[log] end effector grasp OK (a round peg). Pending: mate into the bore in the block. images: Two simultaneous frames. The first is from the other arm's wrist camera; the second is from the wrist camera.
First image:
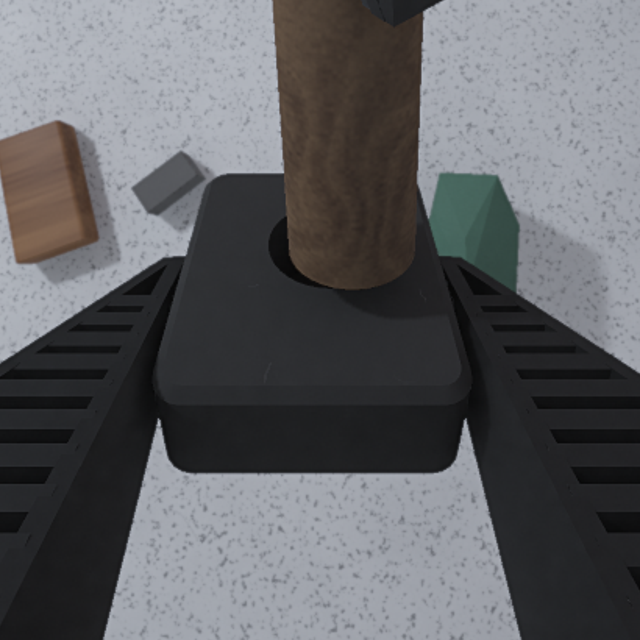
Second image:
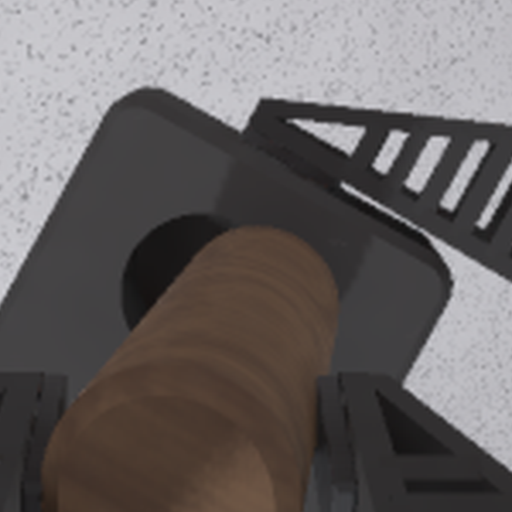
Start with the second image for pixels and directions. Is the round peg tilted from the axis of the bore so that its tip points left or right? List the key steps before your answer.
Tip at [260, 302]
50 mm back along its center line: [203, 423]
If it were straight, that would be at [253, 428]
The difference has a component of 49.7 px left
At about 10.49 px/mm, that's 49.7 / 10.49 = 4.7 mm
Its rear end leans asin(4.7 / 50) = 5° that way, so its tip points right
Final answer: Right

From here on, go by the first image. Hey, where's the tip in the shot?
[351, 254]

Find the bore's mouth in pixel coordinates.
[328, 242]

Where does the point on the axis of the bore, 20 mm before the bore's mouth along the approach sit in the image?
[329, 153]

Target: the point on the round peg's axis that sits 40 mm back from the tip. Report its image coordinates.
[347, 32]

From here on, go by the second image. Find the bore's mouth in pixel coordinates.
[201, 294]

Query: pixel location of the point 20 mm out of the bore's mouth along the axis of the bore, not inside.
[191, 331]

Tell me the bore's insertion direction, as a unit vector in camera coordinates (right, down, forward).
[0.03, -0.02, 1.00]

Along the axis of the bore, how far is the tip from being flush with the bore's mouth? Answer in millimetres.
3.9 mm

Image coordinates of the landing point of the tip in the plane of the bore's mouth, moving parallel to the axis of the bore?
[260, 296]

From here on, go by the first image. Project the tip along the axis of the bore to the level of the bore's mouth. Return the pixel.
[350, 271]
